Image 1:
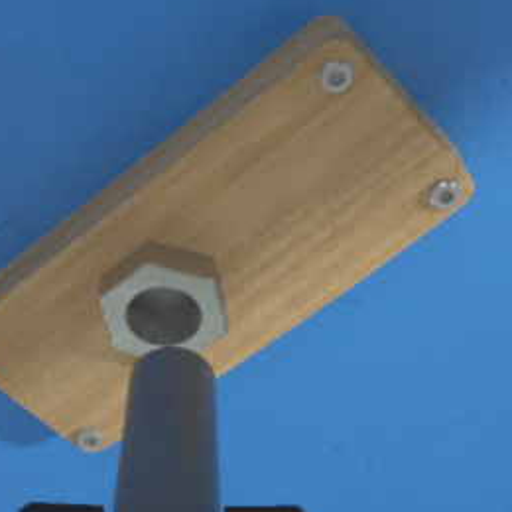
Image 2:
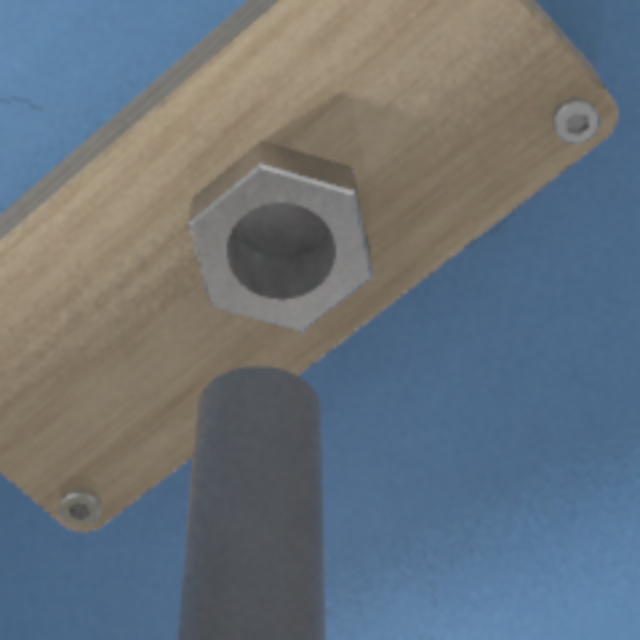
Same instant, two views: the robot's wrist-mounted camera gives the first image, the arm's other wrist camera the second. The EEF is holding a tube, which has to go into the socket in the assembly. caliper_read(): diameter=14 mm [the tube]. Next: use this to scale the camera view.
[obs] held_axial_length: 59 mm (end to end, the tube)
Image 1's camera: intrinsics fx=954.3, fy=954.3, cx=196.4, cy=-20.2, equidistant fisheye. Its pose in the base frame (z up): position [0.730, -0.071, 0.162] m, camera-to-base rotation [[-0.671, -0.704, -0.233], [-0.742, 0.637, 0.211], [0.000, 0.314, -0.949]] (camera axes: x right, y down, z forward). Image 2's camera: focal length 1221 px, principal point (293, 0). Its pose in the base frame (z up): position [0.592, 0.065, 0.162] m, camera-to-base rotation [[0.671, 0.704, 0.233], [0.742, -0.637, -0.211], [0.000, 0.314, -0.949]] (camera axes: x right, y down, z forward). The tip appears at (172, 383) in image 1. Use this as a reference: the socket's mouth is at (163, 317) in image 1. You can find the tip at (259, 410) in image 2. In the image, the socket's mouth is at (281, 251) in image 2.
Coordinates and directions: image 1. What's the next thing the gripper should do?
Swing the tube's rear end 12° further from the camera, pivoting on its tip. Shift the tube 2.0 mm to the left and 5.9 mm further from the camera. Then guide it straight in.
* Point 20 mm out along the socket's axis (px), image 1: (160, 389)
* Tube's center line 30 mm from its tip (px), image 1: (167, 493)
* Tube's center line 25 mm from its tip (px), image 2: (252, 619)
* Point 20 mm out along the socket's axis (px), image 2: (279, 340)
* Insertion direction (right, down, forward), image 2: [0.00, -0.31, 0.95]
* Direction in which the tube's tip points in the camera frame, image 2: [0.00, -0.50, 0.86]
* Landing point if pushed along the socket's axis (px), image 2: (264, 290)
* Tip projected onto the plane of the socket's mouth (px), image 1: (175, 292)
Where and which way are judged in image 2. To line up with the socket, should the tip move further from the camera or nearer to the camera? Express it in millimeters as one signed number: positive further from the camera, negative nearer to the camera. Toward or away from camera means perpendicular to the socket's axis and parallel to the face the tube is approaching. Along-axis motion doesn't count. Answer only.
-5.9
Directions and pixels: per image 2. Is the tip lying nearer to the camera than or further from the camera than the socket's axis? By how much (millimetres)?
Further, 5.9 mm
